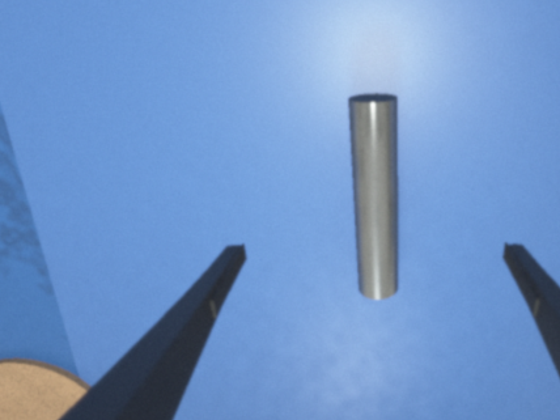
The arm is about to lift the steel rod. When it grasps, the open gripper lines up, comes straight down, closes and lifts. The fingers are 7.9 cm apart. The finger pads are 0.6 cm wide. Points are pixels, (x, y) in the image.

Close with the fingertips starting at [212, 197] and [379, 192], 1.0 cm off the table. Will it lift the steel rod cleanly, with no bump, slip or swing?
No.
